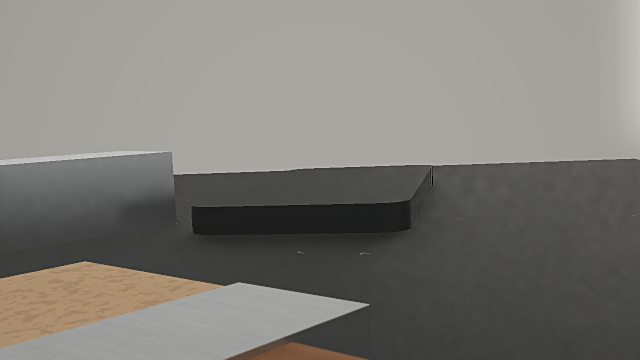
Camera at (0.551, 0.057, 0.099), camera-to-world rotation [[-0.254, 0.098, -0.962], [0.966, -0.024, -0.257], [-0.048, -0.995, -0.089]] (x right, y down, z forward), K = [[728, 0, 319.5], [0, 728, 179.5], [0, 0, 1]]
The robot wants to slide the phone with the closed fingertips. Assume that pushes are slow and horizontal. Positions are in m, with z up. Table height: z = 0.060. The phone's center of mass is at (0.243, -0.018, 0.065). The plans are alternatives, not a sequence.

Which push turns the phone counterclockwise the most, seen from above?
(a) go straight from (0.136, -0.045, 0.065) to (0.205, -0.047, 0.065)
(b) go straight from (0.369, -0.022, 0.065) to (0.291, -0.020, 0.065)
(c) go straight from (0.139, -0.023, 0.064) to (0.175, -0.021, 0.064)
(a)

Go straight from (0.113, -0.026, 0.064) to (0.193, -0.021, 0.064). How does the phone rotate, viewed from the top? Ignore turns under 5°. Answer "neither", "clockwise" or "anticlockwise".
neither

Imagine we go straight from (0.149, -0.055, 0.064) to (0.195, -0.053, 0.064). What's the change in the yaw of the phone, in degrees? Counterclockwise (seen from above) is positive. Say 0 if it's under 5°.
8
